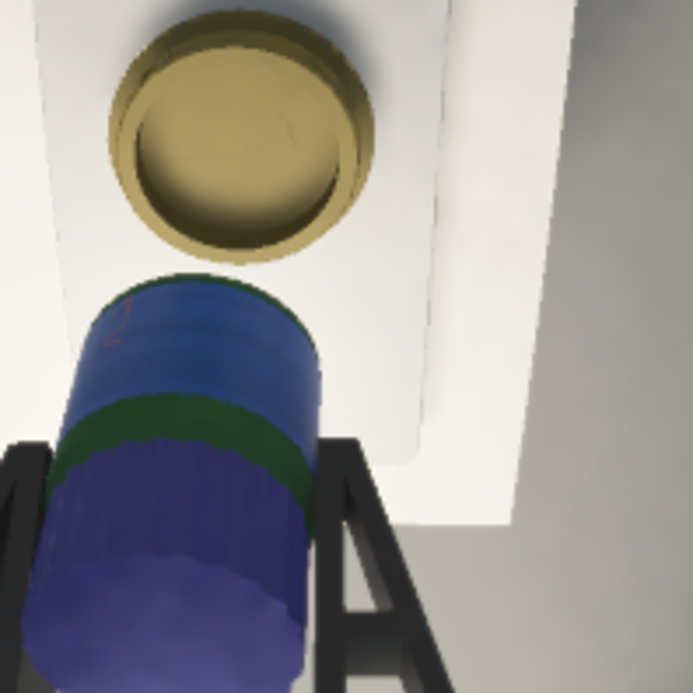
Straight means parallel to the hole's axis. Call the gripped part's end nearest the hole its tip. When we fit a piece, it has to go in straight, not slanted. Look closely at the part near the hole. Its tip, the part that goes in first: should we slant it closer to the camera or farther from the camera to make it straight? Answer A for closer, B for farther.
B
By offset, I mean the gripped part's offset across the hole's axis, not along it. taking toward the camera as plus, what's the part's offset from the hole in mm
-1.7 mm
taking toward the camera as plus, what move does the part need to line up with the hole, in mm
+1.7 mm
